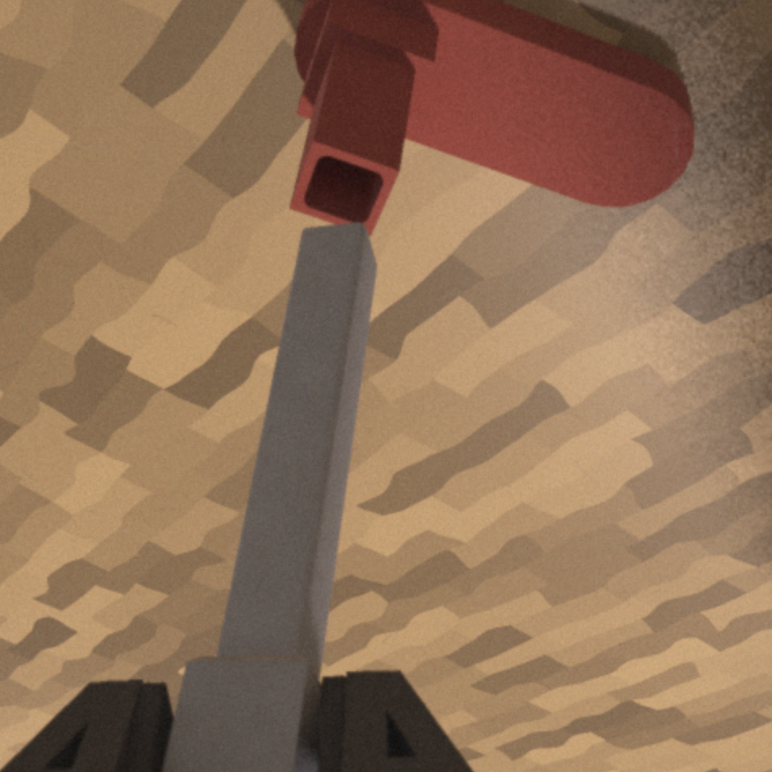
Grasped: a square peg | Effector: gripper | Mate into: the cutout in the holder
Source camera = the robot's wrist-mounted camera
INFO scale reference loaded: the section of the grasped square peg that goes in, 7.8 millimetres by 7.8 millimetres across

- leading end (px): (339, 250)
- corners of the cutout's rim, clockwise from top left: (319, 152), (387, 175), (364, 226), (300, 204)
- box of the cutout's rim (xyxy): [300, 152, 387, 226]
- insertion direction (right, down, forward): [0.12, -0.80, 0.59]
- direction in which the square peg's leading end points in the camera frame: [0.11, -0.81, 0.58]
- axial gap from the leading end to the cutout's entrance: 14.7 mm
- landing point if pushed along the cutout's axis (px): (355, 171)
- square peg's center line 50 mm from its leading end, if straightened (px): (269, 619)
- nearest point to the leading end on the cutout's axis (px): (327, 269)

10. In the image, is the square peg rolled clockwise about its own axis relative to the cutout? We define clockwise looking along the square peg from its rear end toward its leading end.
no

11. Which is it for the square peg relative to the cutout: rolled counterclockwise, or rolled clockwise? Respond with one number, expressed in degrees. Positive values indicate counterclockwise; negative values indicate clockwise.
31

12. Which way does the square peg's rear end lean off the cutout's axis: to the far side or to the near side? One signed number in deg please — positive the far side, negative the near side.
1

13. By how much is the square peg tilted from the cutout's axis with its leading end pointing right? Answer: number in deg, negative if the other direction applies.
-1

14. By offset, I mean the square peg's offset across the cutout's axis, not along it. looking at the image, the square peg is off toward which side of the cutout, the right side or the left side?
the right side

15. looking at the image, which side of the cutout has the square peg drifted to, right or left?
right

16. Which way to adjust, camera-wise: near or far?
Far.
